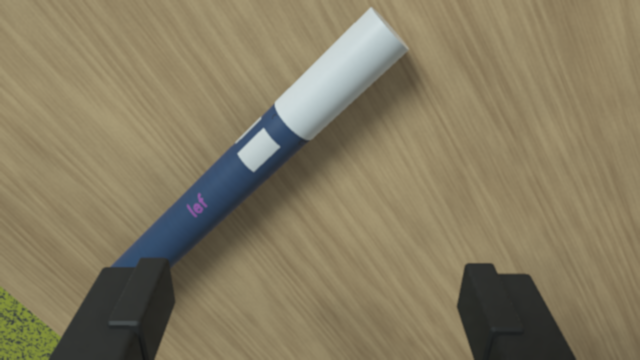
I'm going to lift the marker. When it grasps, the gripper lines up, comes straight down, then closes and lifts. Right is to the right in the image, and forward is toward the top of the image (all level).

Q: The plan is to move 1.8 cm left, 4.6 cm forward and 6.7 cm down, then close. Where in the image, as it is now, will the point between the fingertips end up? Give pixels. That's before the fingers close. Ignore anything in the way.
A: (256, 3)

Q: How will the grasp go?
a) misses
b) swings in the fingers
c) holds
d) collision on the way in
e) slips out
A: d

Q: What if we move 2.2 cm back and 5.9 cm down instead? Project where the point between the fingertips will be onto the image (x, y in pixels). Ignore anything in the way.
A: (318, 218)

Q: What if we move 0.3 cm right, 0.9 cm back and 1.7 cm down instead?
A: (330, 263)

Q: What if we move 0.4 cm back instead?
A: (316, 297)

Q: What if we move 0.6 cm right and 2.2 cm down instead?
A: (341, 224)

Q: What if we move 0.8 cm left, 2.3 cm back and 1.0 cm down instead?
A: (284, 324)
